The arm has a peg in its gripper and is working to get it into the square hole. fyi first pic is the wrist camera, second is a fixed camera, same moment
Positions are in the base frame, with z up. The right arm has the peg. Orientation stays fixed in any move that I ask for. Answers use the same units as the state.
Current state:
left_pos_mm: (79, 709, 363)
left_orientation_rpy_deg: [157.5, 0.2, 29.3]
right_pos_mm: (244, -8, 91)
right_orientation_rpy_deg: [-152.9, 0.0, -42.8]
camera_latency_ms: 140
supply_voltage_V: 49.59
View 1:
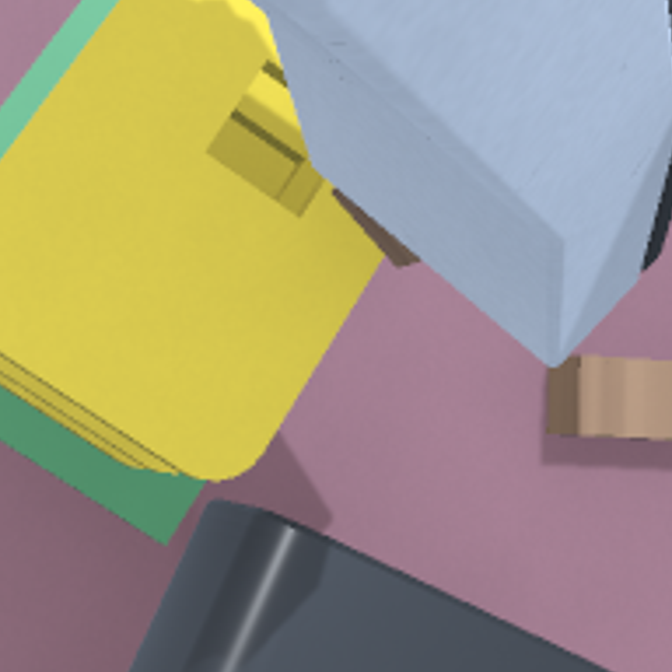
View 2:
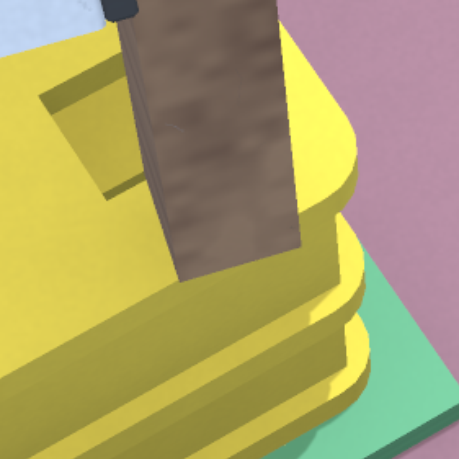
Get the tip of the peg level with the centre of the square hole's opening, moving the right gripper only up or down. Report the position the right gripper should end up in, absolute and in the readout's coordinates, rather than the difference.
(244, -8, 89)

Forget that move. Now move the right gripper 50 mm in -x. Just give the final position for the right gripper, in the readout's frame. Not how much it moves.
(194, -8, 91)
